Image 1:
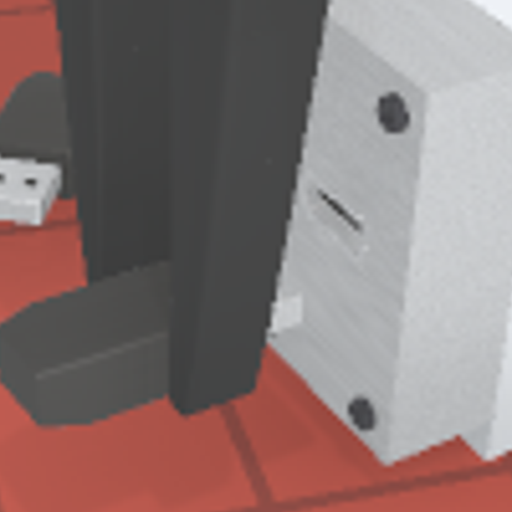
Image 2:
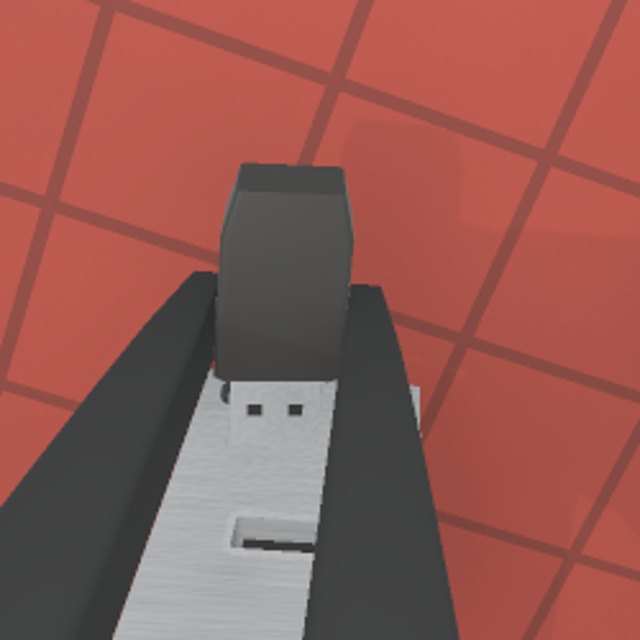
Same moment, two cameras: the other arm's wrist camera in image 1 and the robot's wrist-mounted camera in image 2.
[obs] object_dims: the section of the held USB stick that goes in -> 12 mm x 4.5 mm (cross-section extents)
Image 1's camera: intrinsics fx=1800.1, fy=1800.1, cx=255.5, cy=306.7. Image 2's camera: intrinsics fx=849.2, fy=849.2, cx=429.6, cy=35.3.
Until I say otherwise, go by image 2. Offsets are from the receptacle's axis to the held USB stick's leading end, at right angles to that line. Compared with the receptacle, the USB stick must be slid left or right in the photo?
Right

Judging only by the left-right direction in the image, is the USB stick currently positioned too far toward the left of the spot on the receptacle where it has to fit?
Yes

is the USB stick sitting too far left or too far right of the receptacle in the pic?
too far left

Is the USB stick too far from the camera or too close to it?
Too far from the camera, by 7.0 mm.

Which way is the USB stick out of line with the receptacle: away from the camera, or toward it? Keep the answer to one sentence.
It is out of line away from the camera.

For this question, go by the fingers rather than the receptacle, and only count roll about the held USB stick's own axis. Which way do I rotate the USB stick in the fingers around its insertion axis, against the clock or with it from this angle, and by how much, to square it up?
With the clock, 6.7°

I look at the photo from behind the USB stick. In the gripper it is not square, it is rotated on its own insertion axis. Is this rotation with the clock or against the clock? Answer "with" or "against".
against

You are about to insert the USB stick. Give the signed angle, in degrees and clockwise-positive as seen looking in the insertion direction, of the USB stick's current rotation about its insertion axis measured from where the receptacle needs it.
-6.7°

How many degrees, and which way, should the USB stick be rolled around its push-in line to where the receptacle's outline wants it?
6.7° clockwise.
